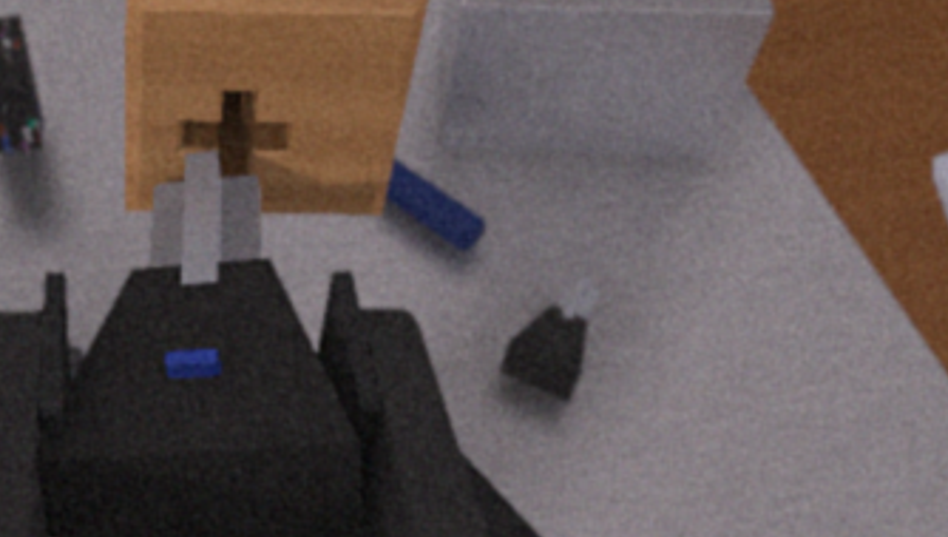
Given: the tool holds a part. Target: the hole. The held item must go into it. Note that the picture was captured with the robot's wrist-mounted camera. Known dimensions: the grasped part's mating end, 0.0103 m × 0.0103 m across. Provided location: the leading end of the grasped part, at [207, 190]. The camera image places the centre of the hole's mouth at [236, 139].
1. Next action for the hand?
Tilt the part's back end 2° to the right, pivoting on its tip. Roll it 10° clockwise, as seen from its back end. Move the part 3.2 mm to the right and 4.7 mm toward the viewer. Then guide it straight in.
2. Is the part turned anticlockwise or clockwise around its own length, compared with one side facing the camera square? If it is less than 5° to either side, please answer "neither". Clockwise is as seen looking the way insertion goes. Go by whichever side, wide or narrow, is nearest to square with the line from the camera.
Anticlockwise
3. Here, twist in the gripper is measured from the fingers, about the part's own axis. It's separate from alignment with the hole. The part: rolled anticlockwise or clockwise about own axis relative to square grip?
Anticlockwise
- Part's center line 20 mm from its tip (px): [206, 340]
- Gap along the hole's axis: 1.7 mm
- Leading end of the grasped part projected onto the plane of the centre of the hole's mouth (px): [206, 179]
